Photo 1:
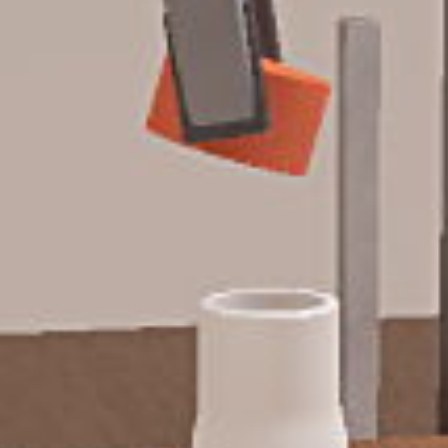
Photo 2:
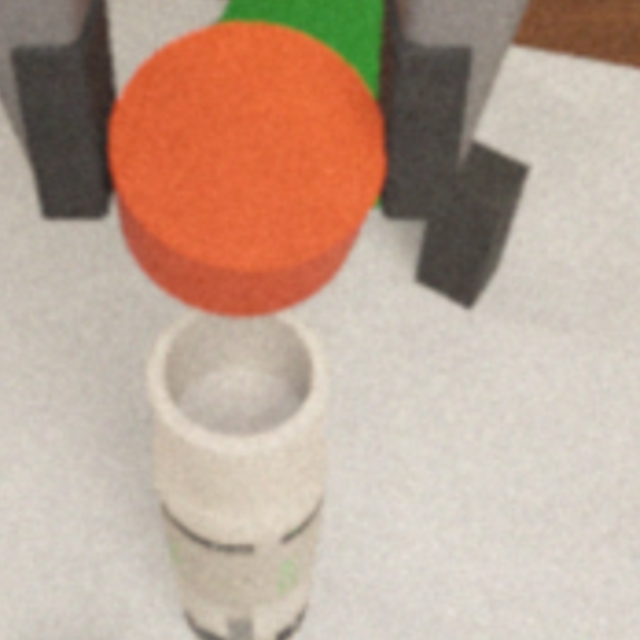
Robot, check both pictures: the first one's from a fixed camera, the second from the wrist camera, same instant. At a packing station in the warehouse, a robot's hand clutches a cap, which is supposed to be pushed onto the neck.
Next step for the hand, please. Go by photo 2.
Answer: Tilt the cap's upper end 3° to the left and 17° away from the viewer, pivoting on its lower end. Move the cap 8.1 mm toward the viewer. Then guide it straight on.
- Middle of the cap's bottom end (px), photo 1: (225, 151)
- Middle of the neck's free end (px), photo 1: (269, 301)
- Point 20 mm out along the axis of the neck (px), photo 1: (268, 196)
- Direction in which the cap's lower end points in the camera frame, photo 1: [-0.28, 0.93, 0.25]
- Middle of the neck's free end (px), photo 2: (238, 369)
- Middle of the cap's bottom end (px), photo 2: (239, 201)
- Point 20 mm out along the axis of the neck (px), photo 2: (237, 290)
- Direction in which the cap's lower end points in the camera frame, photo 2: [-0.16, 0.45, 0.88]
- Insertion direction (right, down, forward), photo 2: [-0.08, 0.68, 0.72]
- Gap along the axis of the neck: 28.4 mm
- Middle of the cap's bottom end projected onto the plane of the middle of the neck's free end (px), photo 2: (240, 323)
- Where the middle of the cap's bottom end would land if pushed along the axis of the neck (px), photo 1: (226, 301)
